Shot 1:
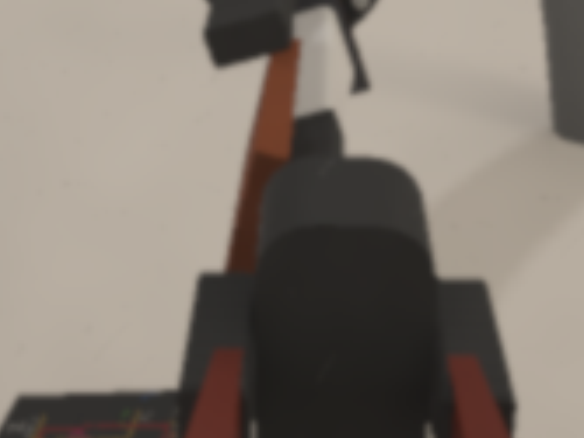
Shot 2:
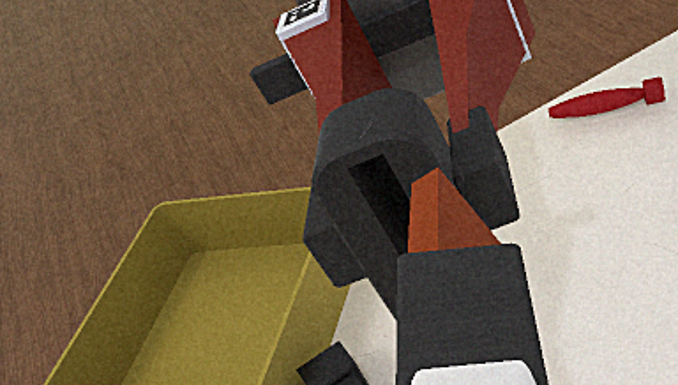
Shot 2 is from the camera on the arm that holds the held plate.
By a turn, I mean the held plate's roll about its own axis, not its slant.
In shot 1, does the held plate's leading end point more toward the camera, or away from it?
Toward
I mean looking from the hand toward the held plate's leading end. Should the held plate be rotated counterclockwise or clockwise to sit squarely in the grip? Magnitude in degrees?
30.7° clockwise
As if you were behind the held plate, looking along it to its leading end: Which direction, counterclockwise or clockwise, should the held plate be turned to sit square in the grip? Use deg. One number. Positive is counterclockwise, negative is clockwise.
-30.7
